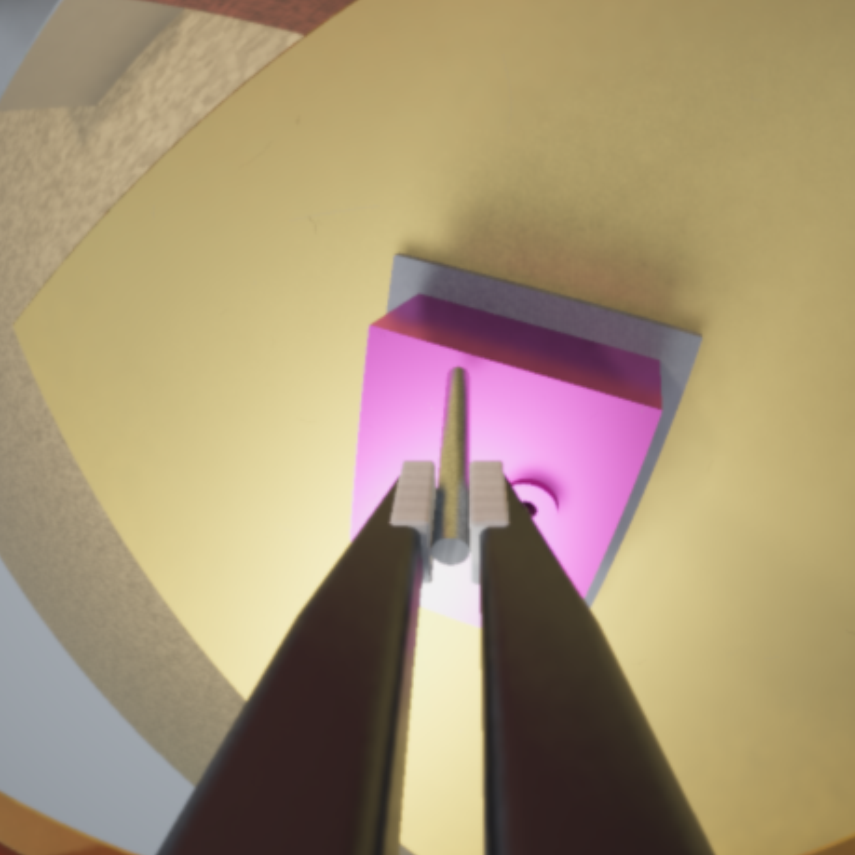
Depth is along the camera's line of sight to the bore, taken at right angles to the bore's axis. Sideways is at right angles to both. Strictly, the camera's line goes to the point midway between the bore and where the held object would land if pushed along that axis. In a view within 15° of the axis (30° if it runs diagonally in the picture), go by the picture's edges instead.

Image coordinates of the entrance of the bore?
(526, 509)
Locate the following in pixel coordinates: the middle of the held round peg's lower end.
(458, 377)
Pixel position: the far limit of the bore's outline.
(522, 517)
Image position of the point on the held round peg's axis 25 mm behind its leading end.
(456, 425)
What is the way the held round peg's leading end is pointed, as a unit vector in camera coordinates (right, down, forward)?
[0.00, -0.34, 0.94]
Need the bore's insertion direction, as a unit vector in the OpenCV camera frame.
[0.30, -0.31, 0.90]
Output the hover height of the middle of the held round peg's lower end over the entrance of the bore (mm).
2.2
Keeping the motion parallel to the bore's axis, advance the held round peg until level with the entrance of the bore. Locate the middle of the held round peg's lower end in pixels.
(460, 373)
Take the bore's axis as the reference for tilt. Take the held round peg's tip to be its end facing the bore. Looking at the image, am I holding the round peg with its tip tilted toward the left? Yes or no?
Yes
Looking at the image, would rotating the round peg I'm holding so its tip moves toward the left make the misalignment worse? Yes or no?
Yes
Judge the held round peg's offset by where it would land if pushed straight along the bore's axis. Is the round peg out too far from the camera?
No
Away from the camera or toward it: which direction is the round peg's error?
Toward the camera.
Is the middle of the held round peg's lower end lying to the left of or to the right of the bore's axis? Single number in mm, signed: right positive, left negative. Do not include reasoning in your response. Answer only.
-32.9
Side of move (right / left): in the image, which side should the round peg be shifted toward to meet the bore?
Right
